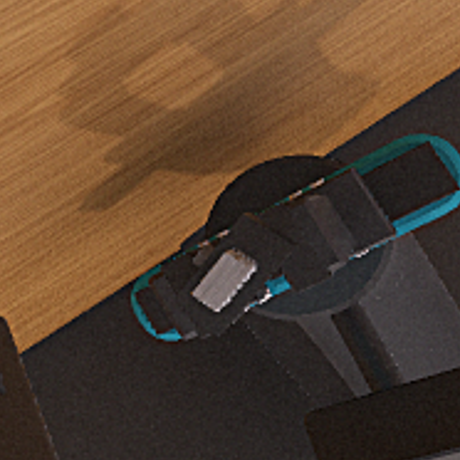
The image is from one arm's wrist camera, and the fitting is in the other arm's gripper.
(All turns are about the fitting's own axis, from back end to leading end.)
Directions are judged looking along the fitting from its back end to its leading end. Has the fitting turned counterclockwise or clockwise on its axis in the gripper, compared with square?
Clockwise
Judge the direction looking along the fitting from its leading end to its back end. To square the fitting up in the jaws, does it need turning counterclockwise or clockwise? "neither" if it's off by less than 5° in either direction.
Clockwise
